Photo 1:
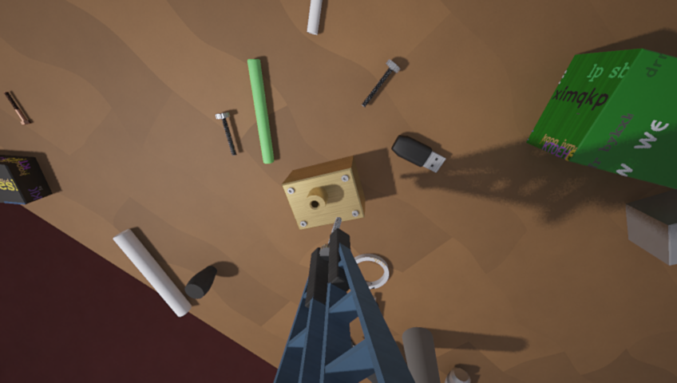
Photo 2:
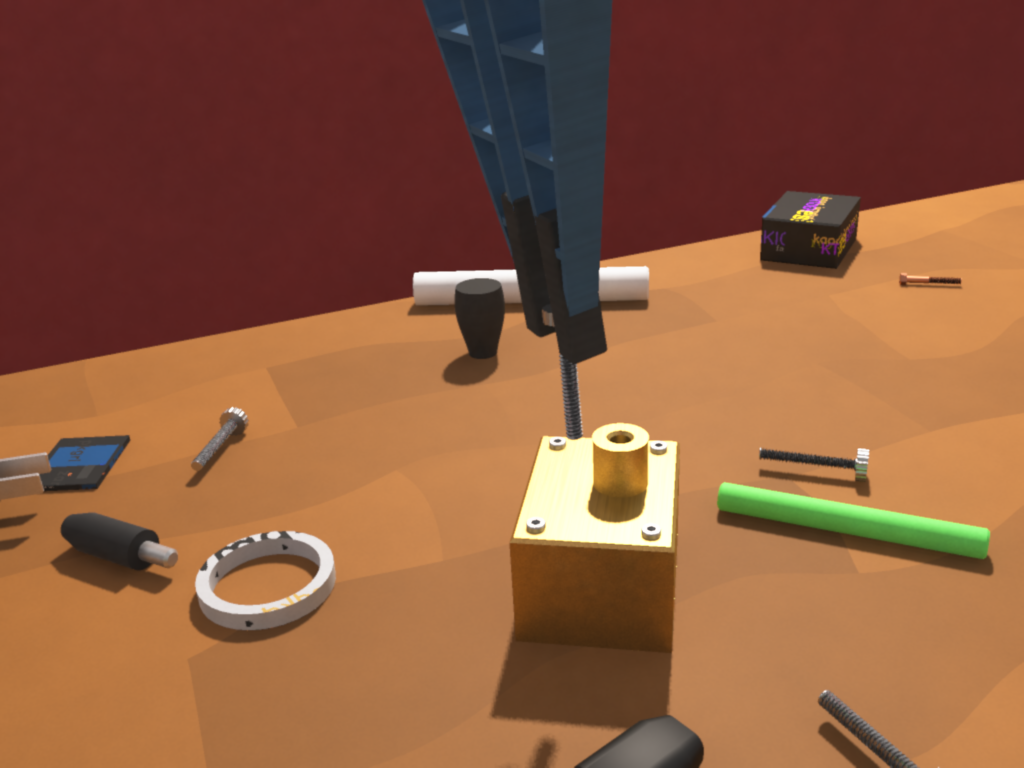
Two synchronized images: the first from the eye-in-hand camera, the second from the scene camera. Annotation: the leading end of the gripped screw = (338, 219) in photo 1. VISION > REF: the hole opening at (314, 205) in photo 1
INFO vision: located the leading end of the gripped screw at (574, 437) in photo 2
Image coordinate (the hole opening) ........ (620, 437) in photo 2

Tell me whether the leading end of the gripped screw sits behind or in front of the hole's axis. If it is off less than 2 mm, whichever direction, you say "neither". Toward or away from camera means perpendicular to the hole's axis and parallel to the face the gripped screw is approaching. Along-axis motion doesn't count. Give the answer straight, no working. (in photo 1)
neither
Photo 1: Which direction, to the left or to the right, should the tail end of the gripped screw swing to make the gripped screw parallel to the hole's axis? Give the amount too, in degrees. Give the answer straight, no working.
right, 2°
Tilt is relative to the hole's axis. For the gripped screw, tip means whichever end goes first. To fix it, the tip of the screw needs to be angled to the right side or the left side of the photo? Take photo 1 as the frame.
It needs to be angled to the left side.
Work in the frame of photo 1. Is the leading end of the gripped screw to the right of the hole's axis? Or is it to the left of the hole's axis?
right
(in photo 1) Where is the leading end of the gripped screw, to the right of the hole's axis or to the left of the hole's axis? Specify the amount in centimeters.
right, 1.71 cm
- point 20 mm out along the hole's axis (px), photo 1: (308, 220)
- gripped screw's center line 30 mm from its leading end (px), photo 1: (329, 252)
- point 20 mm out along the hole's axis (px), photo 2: (619, 363)
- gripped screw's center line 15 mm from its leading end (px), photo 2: (569, 376)
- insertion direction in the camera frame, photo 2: [0.05, 0.90, 0.44]
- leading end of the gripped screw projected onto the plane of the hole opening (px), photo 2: (575, 465)
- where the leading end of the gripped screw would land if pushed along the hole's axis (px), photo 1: (340, 213)
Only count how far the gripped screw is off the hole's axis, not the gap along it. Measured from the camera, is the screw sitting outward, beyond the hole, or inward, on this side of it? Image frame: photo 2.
Inward
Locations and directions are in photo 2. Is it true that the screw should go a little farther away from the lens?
Yes
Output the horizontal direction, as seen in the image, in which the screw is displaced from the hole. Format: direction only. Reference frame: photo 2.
left
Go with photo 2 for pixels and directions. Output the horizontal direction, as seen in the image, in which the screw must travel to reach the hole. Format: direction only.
right
